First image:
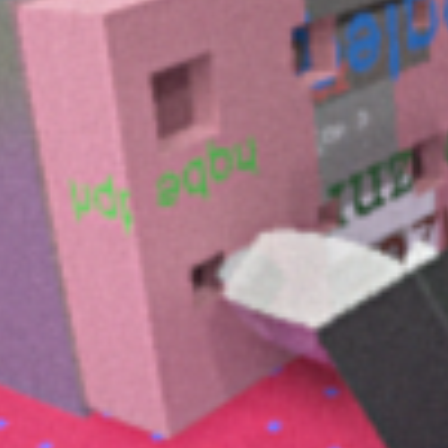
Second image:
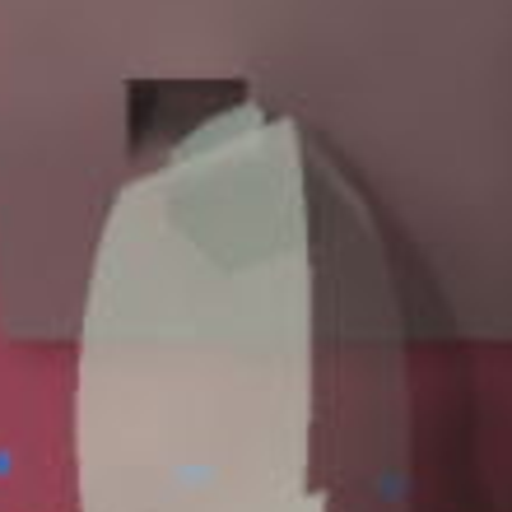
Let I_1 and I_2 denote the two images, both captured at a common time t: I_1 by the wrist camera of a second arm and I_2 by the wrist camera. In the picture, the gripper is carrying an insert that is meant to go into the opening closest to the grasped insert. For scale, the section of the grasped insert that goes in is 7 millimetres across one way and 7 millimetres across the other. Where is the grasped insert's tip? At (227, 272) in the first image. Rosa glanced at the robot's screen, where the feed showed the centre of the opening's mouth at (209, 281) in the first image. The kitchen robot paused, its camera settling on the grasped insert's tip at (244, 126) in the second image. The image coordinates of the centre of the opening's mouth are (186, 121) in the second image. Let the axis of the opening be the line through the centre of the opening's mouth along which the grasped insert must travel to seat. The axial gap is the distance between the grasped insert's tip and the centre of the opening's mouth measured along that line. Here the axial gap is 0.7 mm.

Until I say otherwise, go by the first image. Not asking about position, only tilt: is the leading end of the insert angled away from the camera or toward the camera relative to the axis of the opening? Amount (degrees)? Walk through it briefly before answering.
If it were straight, the insert would be seen about 49° from end-on
It's seen about 49° from end-on
Its rear end leans 49 - 49 = 0°
Answer: 0 degrees

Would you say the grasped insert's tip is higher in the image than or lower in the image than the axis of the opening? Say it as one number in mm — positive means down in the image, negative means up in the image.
-2.3

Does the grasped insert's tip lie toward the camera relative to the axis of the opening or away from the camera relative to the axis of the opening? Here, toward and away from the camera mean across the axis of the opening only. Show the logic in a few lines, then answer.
The first image: leading end at (227, 272), opening at (209, 281)
The second image: leading end at (244, 126), opening at (186, 121)
Let g be the gap along the axis, d the offset away from the first image's camera, and s the offset downward in the first image
s ≈ -2.3 mm
In the first image it looks 2.6 mm out along the axis: 0.74 g + 0.67 d = 2.6
In the second image it looks 3.8 mm across the axis (right is positive): 0.86 d - 0.52 s = 3.8
Solving: g = 0.8 mm, d = 3.0 mm
Answer: Away

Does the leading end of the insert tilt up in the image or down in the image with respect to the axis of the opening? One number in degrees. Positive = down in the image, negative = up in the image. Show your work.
Leading end at (227, 272)
20 mm back along its center line: (318, 297)
If it were straight, that would be at (318, 297)
The difference has a component of 0.0 px down in the image
At about 6.26 px/mm, that's 0.0 / 6.26 = 0.0 mm
Its rear end leans asin(0.0 / 20) = 0° that way
Answer: 0

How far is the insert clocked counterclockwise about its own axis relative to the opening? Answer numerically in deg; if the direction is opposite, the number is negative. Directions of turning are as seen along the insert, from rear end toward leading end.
32
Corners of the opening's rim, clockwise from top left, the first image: (189, 268), (223, 250), (228, 293), (195, 311)
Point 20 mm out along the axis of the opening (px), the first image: (300, 306)
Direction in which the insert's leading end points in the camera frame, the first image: [-0.79, -0.32, 0.53]
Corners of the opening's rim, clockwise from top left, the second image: (124, 78), (247, 78), (246, 162), (128, 162)
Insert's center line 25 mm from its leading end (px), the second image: (244, 434)
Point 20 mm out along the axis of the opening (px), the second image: (181, 359)
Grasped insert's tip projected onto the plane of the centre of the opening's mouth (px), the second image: (244, 118)
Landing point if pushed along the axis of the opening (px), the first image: (224, 271)
